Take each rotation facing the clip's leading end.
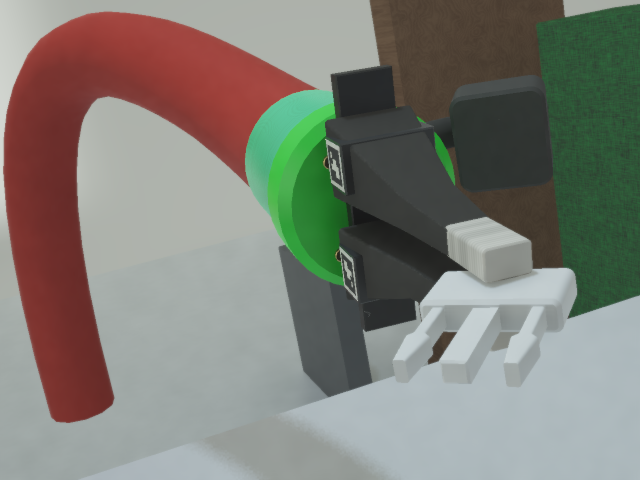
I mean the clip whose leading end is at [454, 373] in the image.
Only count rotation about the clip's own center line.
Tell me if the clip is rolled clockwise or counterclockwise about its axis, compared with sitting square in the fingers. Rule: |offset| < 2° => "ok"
Counterclockwise
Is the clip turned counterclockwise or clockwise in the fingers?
Counterclockwise
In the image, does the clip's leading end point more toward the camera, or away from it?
Toward
